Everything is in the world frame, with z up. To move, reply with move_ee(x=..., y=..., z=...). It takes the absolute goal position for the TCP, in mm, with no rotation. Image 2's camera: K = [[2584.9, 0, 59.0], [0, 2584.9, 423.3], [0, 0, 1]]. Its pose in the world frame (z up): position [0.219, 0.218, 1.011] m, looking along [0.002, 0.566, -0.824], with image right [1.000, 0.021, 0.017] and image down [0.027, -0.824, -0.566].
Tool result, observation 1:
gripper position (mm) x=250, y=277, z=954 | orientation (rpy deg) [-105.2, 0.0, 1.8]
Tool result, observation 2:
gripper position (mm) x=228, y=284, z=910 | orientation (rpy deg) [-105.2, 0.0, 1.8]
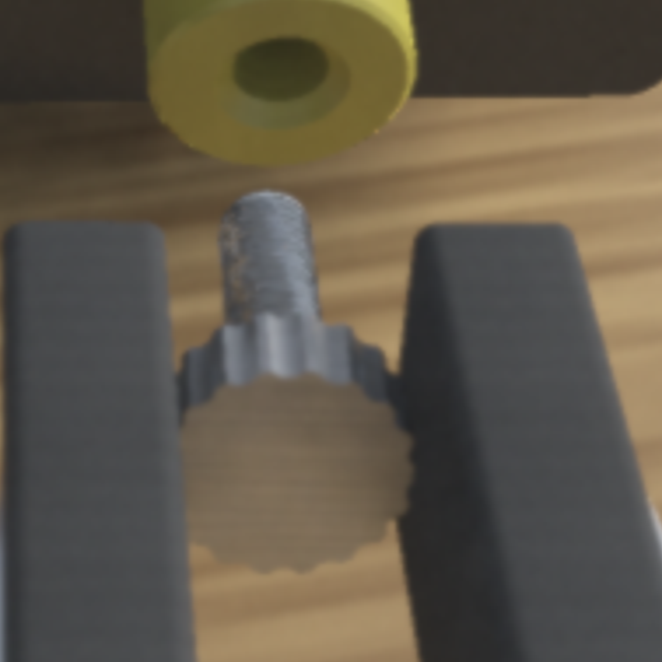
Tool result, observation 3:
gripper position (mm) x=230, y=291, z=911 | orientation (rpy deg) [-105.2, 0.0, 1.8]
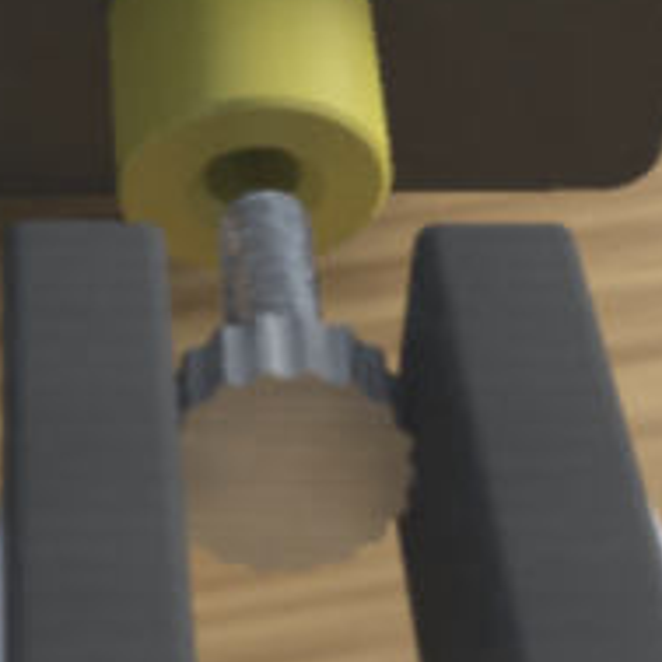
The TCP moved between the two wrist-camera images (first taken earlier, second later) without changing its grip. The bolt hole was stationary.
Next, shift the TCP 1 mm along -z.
move_ee(x=230, y=291, z=910)
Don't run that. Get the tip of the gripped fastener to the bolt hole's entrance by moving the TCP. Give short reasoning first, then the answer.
Now at x=230, y=291, z=911
Move by x=-1, y=2, z=1
x: 230 - 1 = 229
y: 291 + 2 = 293
z: 911 + 1 = 912
Answer: move_ee(x=229, y=293, z=912)
